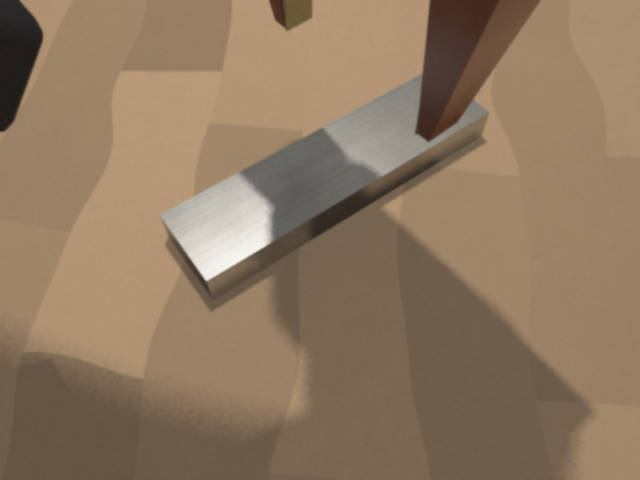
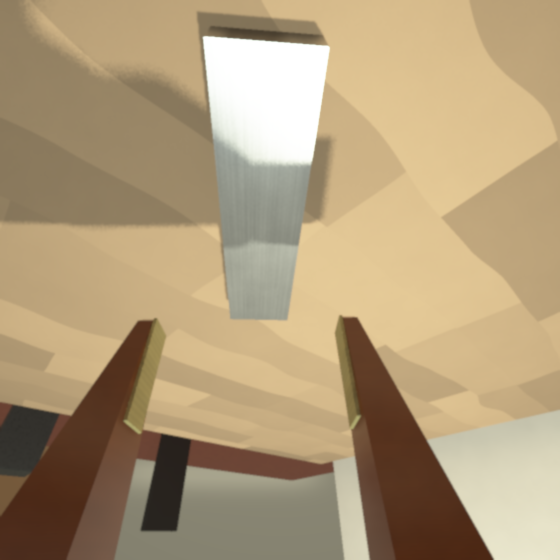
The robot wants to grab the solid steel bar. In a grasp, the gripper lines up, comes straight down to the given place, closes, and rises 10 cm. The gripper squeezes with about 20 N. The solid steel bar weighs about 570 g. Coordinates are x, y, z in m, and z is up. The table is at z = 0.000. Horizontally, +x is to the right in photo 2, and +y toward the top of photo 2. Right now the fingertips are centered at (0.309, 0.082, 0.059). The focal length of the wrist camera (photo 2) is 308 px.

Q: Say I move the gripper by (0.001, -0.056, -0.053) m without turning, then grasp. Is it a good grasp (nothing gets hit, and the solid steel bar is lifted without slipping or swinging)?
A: No

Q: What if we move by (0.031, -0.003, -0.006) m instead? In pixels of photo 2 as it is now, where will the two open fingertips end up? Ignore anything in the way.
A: (247, 316) and (411, 314)

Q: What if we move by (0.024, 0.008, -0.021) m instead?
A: (228, 270) and (391, 268)

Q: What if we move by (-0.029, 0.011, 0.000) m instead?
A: (68, 310) and (257, 307)

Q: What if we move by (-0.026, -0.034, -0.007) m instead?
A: (129, 354) and (268, 352)

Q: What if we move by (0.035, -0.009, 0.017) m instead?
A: (257, 379) and (438, 375)

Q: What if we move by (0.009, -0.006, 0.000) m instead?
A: (191, 335) and (358, 332)

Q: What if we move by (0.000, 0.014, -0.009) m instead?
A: (156, 282) and (338, 279)

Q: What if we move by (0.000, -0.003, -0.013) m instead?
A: (171, 303) and (331, 300)
